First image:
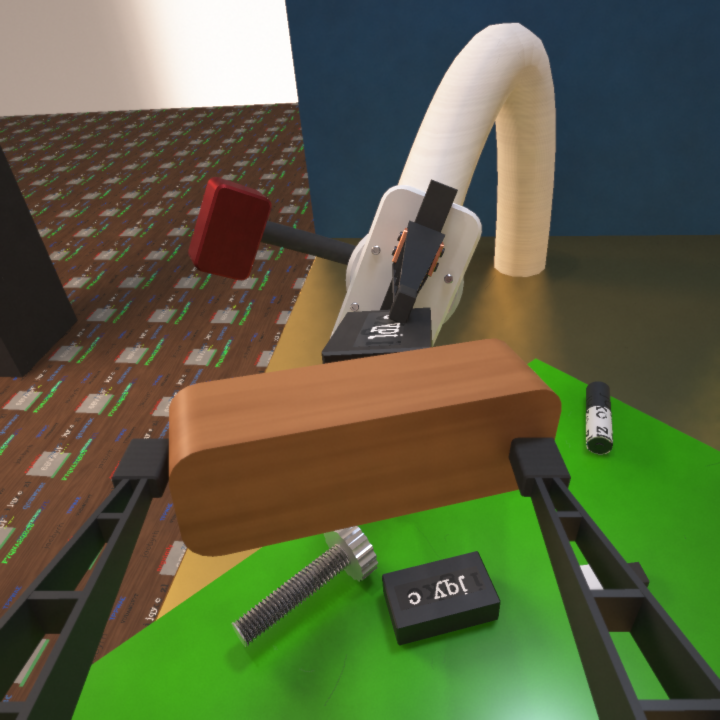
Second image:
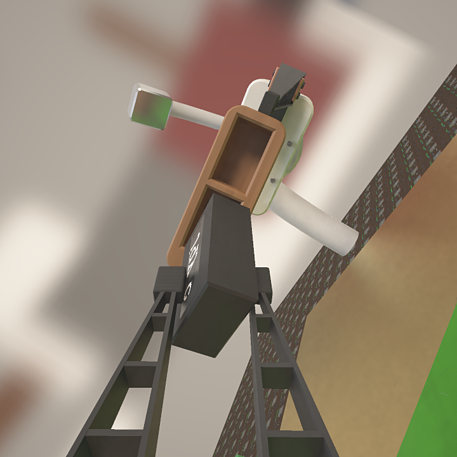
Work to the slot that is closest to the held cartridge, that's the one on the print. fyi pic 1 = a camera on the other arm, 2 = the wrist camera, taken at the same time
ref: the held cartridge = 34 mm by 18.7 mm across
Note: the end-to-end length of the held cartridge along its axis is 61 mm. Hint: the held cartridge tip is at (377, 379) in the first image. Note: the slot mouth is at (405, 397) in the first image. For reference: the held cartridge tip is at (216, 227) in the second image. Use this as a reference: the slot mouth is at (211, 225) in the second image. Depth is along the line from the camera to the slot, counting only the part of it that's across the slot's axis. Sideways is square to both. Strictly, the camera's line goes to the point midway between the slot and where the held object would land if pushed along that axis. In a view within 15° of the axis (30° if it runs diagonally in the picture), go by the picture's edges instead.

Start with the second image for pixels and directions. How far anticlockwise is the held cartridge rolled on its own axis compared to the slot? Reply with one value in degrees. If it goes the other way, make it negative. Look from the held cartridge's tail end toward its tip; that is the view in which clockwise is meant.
-3
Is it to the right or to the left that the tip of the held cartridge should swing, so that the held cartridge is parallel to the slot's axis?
Right
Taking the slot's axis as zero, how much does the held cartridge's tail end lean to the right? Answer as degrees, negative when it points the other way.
5
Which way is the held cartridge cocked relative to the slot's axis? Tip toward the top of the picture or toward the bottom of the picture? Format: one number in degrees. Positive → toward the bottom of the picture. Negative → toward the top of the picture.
-27
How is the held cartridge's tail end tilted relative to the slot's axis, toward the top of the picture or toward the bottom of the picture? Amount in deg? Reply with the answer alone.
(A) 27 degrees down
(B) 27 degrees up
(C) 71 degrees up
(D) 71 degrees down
A
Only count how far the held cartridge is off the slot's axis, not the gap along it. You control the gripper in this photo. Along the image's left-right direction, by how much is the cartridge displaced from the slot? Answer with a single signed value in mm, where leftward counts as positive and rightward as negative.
-5.1 mm
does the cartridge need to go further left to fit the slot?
yes
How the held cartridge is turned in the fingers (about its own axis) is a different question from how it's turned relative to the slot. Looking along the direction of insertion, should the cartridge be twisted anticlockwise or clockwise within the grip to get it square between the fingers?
anticlockwise
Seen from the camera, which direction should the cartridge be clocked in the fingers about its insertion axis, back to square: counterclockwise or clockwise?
counterclockwise
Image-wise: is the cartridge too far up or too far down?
Too far up
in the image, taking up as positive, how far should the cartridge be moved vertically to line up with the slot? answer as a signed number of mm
-0.9 mm
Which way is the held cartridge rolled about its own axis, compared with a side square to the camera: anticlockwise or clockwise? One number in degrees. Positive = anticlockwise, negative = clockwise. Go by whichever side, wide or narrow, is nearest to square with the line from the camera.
-23
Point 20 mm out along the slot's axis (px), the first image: (383, 361)
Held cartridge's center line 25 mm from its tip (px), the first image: (383, 356)
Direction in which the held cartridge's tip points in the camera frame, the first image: [-0.12, 0.29, -0.95]
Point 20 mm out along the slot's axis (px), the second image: (205, 229)
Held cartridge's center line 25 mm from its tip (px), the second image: (214, 259)
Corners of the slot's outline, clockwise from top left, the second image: (207, 187), (241, 202), (214, 261), (181, 246)
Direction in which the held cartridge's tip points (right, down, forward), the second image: [0.00, -0.55, 0.83]
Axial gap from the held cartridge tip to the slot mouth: 17.2 mm
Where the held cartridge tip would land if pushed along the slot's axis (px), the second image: (220, 223)
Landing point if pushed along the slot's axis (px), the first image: (394, 411)
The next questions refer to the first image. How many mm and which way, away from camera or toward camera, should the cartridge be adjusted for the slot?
2.6 mm toward the camera.
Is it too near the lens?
No
